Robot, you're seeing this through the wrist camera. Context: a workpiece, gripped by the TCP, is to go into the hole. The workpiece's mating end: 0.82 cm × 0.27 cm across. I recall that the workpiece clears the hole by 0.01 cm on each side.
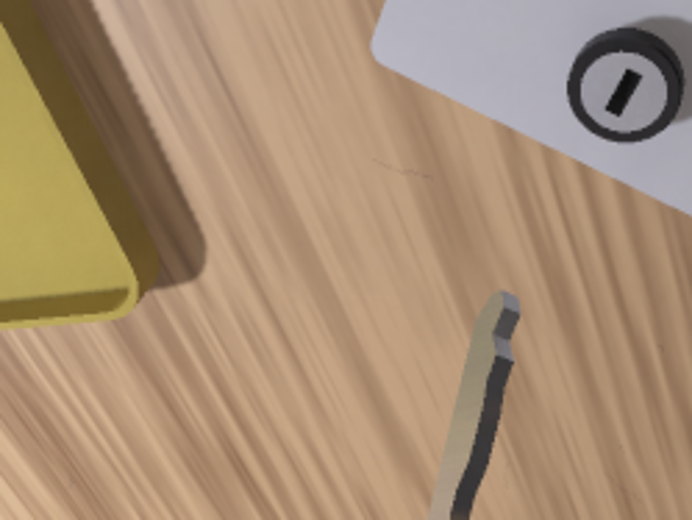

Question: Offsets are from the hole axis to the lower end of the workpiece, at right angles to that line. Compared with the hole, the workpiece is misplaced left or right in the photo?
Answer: Left
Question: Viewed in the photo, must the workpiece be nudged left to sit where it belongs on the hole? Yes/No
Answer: No
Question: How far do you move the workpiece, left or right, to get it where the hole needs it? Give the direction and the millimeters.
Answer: 6.8 mm right
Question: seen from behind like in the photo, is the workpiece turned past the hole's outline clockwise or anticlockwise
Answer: clockwise
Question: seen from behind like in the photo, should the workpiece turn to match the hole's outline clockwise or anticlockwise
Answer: anticlockwise
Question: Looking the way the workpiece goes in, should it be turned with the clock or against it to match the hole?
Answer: Against it
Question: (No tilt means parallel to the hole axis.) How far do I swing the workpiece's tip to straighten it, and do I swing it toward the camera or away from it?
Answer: 27°, away from the camera
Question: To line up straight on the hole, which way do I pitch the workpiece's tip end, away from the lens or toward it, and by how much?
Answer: Away from the lens, 27°
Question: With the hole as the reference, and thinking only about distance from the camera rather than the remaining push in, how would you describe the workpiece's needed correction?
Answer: Closer to the camera
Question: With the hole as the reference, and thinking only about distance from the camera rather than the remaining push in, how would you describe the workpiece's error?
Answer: Further from the camera than the target
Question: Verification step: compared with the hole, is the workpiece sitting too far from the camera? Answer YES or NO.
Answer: YES
